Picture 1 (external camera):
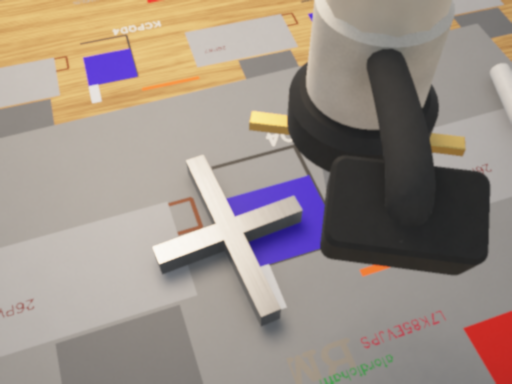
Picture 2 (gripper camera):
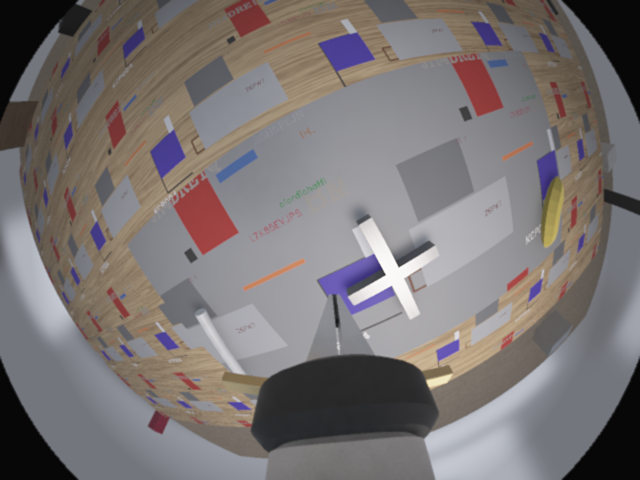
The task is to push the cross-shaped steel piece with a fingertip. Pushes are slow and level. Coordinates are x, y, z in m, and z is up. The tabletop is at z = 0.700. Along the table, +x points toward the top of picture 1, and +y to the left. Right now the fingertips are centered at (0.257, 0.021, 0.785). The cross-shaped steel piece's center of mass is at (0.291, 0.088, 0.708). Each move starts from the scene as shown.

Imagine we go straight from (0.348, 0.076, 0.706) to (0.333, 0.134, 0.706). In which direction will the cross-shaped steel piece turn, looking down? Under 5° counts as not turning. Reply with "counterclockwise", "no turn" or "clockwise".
counterclockwise

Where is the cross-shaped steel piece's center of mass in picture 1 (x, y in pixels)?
(229, 234)

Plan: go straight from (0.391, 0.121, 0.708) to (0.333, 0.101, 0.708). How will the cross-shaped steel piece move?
It slides along with almost no turn.

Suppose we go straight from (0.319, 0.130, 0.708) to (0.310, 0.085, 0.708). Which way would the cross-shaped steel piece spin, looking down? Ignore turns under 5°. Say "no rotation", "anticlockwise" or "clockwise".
clockwise

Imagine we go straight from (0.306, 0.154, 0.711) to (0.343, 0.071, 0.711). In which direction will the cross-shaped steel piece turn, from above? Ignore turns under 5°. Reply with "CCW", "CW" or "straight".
CW

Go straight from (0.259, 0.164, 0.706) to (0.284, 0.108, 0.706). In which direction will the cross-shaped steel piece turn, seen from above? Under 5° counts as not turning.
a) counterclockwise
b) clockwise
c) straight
c

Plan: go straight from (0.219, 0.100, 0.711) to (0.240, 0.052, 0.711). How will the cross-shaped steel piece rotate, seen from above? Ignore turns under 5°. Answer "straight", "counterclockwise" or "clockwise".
counterclockwise

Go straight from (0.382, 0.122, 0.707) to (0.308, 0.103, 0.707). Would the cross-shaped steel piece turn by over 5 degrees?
Yes.

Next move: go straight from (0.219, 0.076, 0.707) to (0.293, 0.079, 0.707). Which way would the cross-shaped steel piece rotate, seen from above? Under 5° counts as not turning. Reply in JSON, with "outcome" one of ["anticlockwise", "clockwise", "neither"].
{"outcome": "anticlockwise"}

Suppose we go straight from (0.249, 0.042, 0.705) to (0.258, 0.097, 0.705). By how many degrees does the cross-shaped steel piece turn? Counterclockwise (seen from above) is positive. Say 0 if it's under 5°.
-29

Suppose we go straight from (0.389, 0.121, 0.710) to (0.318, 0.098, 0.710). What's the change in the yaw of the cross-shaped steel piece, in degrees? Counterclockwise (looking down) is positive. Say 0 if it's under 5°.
0

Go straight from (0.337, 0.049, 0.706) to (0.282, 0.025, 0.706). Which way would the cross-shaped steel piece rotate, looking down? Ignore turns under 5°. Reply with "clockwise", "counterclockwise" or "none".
clockwise

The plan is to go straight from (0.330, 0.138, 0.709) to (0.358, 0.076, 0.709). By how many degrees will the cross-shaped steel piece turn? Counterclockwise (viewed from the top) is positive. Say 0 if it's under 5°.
-33

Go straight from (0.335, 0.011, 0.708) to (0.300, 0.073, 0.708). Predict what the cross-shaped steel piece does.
It slides along with almost no turn.

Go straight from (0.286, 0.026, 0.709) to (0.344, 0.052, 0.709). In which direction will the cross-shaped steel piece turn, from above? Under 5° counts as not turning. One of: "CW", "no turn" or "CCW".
CCW
